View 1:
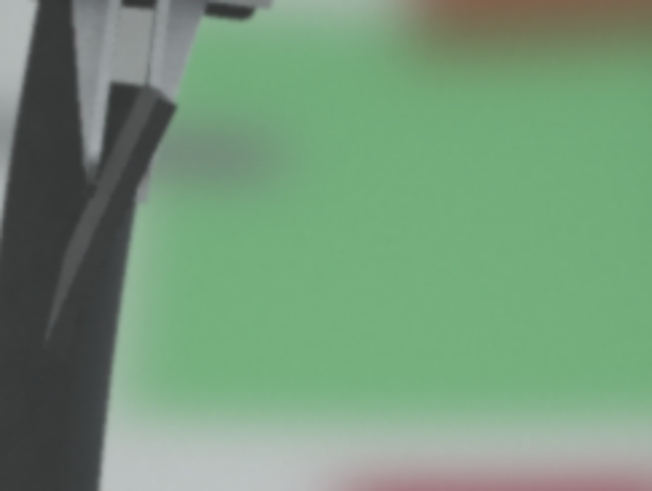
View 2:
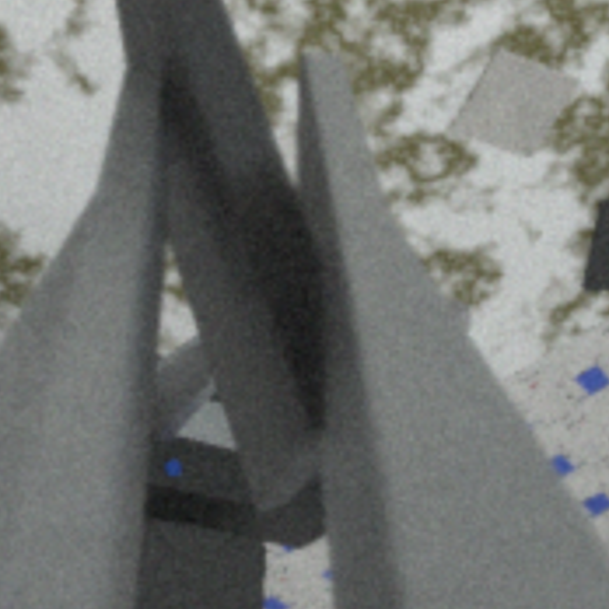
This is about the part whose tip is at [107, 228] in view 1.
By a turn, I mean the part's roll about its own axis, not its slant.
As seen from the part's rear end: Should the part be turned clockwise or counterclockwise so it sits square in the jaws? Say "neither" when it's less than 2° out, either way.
clockwise
